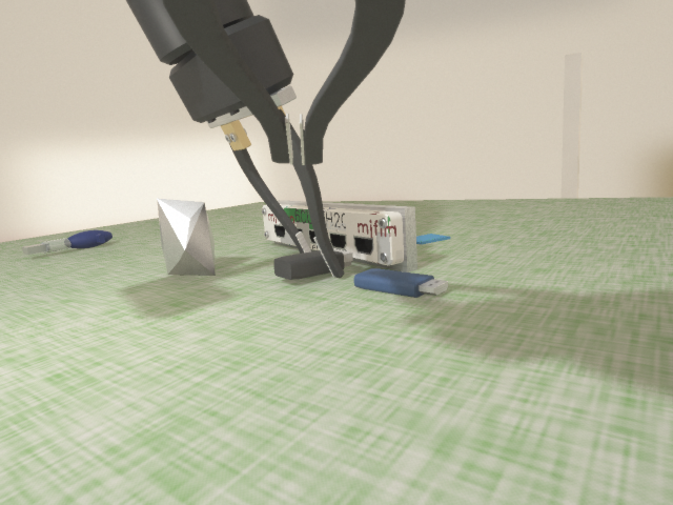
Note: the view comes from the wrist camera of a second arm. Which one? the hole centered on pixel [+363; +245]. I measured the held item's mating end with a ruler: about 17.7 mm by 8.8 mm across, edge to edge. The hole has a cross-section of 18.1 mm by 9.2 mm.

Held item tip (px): (344, 257)
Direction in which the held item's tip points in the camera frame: [0.78, -0.13, 0.61]
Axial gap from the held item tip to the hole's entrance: 9 mm
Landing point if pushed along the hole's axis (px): (354, 255)
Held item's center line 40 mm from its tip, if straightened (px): (291, 269)
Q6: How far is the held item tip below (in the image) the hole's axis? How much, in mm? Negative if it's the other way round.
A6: 5
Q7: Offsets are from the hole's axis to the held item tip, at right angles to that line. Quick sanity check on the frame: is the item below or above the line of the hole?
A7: Below
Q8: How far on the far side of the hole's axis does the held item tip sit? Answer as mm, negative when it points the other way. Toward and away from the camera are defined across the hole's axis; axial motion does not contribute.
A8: 12
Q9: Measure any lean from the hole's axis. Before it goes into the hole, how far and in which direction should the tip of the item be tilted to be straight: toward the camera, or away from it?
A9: 3.7° toward the camera
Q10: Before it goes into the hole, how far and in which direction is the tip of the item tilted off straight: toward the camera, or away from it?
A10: 3.7° away from the camera
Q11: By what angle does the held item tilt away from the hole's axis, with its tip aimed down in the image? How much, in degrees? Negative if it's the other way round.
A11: 1.9
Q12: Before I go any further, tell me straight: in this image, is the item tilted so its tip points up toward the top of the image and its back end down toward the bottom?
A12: No
